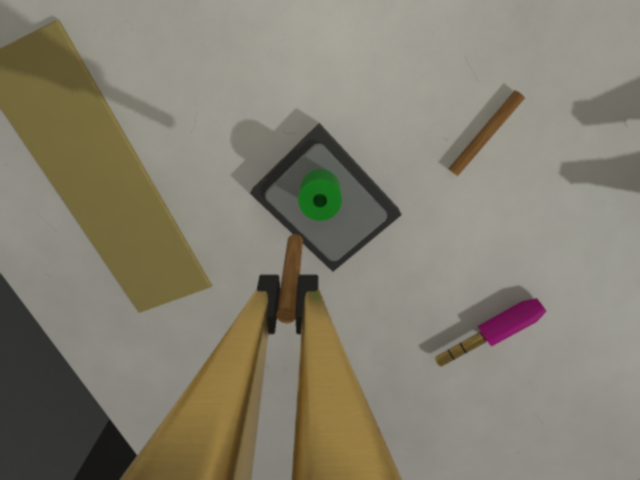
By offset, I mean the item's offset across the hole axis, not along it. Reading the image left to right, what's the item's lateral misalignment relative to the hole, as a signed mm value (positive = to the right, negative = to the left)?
-8.1 mm
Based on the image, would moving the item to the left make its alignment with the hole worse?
Yes
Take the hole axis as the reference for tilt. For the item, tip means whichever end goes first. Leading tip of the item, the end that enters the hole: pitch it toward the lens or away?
Away
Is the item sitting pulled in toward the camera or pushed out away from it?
Pushed out away from the camera, 8.5 mm.
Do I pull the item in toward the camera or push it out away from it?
Pull it in toward the camera, 8.5 mm.
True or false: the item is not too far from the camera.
False
